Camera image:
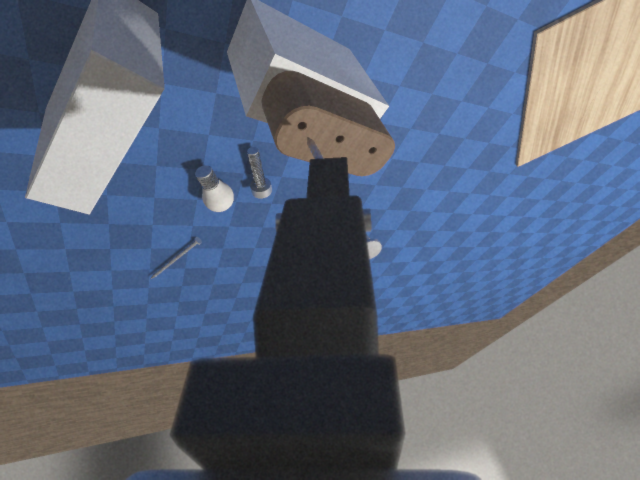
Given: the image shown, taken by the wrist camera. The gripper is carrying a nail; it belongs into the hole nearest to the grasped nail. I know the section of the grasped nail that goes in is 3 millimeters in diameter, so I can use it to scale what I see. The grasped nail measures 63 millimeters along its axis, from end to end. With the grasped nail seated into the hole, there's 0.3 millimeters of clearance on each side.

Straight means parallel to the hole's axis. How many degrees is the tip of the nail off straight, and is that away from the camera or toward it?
9°, away from the camera
